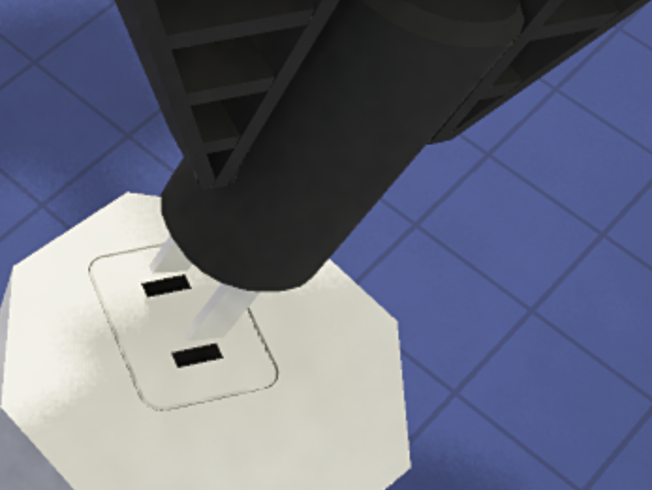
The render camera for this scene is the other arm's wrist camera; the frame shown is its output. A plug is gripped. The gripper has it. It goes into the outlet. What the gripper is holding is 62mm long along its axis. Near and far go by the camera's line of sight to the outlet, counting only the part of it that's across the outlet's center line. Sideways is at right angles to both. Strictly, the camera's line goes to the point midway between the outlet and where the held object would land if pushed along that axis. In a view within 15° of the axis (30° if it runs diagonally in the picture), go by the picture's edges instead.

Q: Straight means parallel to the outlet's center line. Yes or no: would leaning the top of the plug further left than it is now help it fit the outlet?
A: yes
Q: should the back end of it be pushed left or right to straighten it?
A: left
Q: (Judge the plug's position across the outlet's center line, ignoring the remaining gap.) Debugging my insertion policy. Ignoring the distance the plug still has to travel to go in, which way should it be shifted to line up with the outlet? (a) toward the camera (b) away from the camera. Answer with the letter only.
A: b
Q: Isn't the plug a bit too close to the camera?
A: Yes
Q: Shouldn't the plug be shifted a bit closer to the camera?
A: No
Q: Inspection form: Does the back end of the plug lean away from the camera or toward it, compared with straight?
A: The back end leans 13° away from the camera.
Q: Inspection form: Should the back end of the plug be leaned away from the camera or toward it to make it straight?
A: The back end should be leaned 13° toward the camera.
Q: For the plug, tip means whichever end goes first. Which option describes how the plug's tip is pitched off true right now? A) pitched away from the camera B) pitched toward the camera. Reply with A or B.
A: B
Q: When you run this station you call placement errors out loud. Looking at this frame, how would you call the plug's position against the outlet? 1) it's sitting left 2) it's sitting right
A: 1
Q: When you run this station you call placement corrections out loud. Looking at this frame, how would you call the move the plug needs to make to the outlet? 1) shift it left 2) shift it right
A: 2
